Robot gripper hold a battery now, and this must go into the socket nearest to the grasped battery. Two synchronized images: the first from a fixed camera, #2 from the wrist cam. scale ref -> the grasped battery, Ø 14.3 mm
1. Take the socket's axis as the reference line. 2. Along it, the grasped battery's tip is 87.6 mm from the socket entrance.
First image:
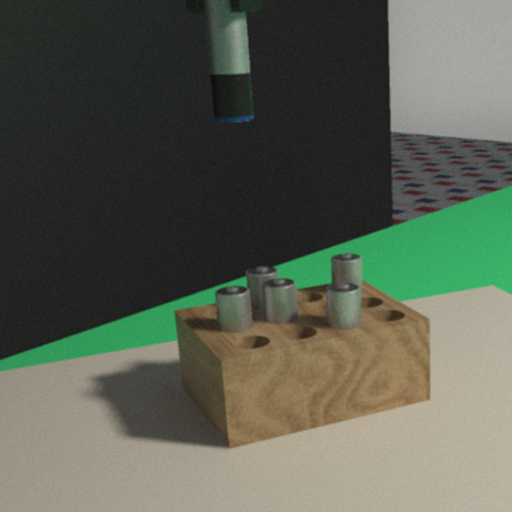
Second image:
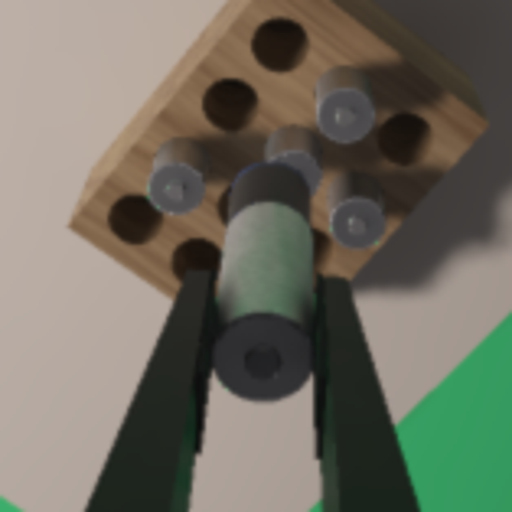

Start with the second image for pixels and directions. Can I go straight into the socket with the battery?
Yes. It's lined up and straight, so slide it straight in.
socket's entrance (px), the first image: [251, 342]
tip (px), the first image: [234, 120]
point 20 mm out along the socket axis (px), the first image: [247, 294]
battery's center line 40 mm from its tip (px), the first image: [224, 4]
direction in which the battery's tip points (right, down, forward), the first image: [0.03, 0.94, 0.34]
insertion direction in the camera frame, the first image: [0.03, 0.94, 0.35]
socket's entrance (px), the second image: [280, 45]
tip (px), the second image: [270, 197]
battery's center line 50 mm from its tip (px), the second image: [263, 359]
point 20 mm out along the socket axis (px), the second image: [278, 71]
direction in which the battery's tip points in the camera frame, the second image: [-0.01, -0.27, 0.96]
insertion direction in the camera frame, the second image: [0.00, -0.27, 0.96]
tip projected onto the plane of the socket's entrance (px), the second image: [280, 45]
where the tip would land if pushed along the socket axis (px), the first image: [251, 342]
